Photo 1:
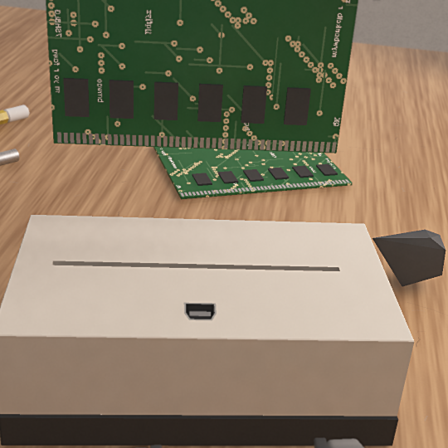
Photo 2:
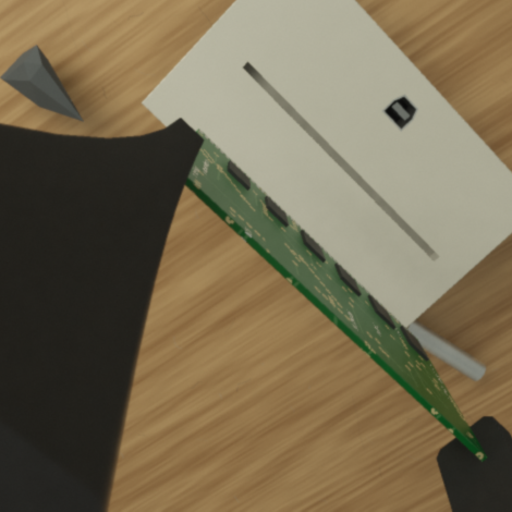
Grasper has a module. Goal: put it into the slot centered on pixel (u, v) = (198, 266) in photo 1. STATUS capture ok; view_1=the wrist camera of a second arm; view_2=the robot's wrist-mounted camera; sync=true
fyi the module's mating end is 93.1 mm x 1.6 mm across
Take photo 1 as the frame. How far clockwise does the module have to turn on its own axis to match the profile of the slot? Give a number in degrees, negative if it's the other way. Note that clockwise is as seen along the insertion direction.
0

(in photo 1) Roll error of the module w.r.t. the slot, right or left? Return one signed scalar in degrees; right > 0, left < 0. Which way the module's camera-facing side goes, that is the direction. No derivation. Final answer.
0

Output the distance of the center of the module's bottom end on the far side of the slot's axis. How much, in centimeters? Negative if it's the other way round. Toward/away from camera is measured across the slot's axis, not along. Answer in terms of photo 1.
2.15

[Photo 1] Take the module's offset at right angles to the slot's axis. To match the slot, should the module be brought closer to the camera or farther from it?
Closer
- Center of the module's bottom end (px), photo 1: (197, 147)
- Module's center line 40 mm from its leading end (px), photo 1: (202, 26)
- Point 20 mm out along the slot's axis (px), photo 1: (200, 212)
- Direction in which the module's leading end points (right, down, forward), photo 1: [-0.07, 0.86, 0.51]
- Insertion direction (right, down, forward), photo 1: [-0.07, 0.86, 0.51]
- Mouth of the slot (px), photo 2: (345, 166)
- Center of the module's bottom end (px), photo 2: (311, 240)
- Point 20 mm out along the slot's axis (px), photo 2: (355, 178)
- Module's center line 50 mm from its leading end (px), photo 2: (334, 302)
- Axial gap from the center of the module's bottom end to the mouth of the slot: 3.26 cm
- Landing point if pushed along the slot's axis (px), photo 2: (302, 213)
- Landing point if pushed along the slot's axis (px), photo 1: (193, 233)
